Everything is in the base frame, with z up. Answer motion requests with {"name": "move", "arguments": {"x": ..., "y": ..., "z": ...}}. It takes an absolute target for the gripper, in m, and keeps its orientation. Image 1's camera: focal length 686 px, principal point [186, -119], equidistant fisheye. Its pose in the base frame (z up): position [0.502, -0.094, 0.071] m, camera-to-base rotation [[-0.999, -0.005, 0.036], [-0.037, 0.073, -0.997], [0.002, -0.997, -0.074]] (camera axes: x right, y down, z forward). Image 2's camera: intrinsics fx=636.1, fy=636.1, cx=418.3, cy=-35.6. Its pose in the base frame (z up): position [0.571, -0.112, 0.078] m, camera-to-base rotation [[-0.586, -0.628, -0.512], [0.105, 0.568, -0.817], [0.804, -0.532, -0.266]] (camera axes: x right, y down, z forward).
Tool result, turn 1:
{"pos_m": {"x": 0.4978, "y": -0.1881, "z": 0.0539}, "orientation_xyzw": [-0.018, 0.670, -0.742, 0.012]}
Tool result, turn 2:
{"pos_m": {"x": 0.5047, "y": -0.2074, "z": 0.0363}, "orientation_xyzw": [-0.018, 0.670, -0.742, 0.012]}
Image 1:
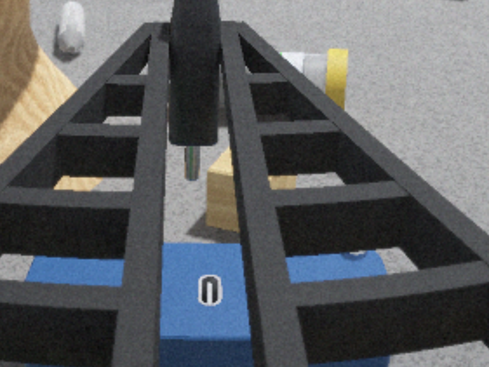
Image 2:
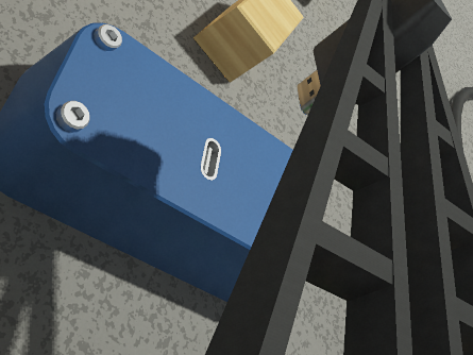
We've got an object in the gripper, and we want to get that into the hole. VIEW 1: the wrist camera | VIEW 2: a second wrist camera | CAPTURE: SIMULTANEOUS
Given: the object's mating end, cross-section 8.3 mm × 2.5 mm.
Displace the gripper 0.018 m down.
{"name": "move", "arguments": {"x": 0.5047, "y": -0.2074, "z": 0.0183}}
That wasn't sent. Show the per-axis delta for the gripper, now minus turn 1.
{"x": 0.0069, "y": -0.0193, "z": -0.0176}
